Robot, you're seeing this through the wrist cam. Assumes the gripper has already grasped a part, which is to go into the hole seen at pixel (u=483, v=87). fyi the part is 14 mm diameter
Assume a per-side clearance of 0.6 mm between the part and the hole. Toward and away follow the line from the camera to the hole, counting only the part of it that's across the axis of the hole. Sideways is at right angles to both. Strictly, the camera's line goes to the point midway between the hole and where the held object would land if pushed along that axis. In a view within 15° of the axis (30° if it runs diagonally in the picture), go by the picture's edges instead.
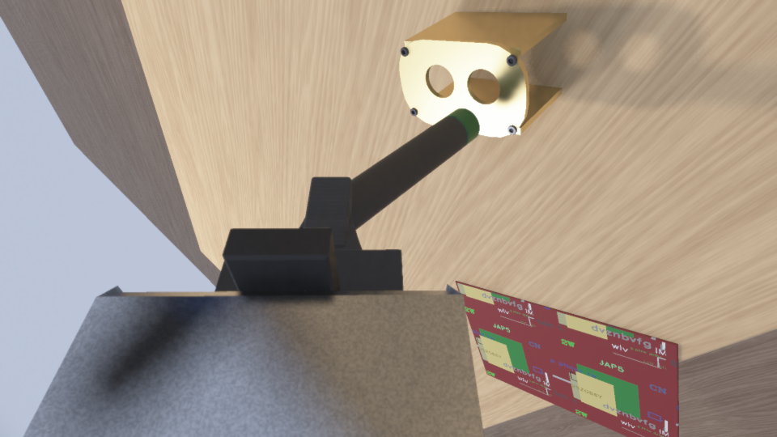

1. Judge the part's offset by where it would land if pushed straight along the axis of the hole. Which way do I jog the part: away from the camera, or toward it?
toward
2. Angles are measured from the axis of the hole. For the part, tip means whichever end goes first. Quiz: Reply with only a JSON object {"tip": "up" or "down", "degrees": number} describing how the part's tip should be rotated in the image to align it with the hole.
{"tip": "up", "degrees": 3}
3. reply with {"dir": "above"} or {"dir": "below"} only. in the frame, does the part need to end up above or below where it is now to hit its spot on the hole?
{"dir": "above"}
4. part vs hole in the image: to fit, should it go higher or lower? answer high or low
high
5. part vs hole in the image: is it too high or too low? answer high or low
low
